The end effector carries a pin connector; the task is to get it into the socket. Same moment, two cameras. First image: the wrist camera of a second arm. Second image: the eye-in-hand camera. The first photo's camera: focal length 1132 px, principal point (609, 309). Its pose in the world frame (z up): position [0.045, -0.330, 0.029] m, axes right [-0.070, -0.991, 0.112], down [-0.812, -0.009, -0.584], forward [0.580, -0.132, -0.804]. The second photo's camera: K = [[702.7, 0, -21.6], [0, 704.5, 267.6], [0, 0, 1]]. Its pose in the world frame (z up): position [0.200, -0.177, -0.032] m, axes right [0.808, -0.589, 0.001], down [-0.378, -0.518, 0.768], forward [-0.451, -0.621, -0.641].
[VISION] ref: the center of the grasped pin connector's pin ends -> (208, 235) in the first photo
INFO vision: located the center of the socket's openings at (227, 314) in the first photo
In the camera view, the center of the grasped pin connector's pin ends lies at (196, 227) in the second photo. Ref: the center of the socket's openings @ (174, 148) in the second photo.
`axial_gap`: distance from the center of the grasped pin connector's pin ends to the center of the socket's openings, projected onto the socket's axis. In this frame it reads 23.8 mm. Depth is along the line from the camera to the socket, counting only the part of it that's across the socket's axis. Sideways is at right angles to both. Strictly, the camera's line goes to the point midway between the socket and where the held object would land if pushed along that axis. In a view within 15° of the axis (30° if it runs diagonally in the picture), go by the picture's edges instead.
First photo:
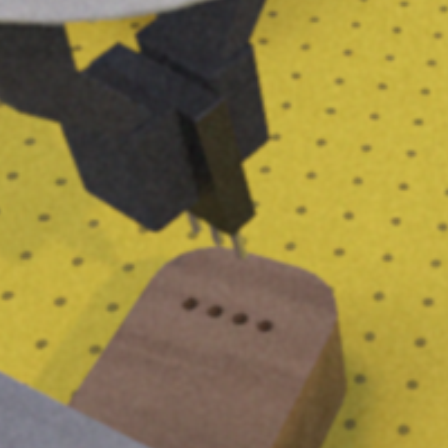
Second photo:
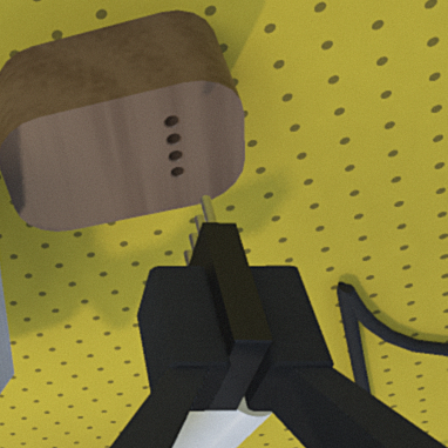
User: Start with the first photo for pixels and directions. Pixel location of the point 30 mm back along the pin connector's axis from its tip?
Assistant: (165, 109)
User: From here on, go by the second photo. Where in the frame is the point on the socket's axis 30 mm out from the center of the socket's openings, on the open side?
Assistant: (202, 248)
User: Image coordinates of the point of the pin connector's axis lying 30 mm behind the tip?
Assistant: (228, 348)
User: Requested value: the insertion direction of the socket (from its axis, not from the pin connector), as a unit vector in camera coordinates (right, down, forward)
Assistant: [0.00, -0.77, 0.64]
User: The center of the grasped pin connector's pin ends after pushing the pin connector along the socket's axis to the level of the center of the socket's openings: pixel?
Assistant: (175, 149)
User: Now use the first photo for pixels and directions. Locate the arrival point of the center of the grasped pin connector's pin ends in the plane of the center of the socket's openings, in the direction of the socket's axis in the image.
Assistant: (229, 314)
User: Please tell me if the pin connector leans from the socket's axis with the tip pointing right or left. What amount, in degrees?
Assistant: Right, 2.2°
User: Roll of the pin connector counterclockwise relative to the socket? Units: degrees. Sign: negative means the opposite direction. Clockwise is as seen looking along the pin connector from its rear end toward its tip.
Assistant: -16.6
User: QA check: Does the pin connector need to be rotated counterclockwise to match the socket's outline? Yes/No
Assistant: Yes
